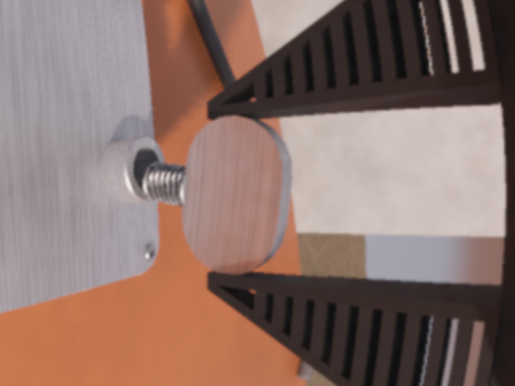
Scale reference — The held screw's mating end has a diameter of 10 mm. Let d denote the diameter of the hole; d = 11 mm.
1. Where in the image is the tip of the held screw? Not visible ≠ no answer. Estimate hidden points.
(154, 181)

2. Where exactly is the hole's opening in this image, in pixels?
(147, 168)

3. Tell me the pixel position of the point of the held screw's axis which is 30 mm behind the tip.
(263, 200)

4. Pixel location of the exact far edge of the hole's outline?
(160, 168)

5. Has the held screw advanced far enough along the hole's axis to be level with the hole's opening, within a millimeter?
yes

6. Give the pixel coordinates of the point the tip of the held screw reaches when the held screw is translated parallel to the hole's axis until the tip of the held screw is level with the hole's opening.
(151, 181)

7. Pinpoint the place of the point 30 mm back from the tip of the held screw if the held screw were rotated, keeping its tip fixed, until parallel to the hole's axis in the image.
(263, 178)

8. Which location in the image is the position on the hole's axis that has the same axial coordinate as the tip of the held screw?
(149, 168)

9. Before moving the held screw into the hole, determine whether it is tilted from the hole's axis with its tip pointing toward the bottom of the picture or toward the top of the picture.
up

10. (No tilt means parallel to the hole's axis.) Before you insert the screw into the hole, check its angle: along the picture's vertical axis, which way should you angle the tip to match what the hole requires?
Down
